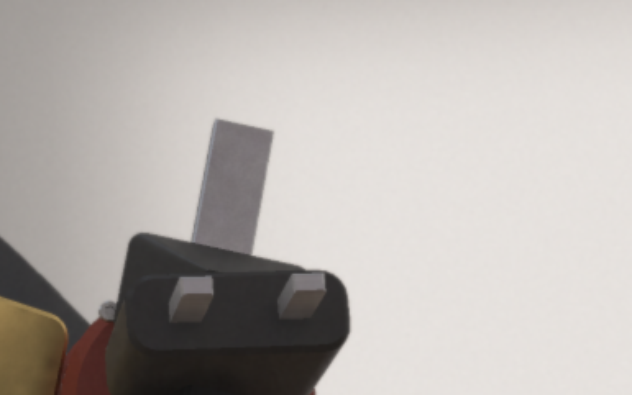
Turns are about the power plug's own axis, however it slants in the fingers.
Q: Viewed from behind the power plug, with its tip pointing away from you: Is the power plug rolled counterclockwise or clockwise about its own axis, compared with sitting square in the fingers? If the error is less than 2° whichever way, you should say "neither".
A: Clockwise

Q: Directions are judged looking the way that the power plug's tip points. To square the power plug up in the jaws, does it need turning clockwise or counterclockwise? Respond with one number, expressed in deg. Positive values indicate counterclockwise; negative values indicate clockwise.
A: 14

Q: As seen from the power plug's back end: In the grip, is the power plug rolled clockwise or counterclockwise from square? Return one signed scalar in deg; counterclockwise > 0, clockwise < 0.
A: -14
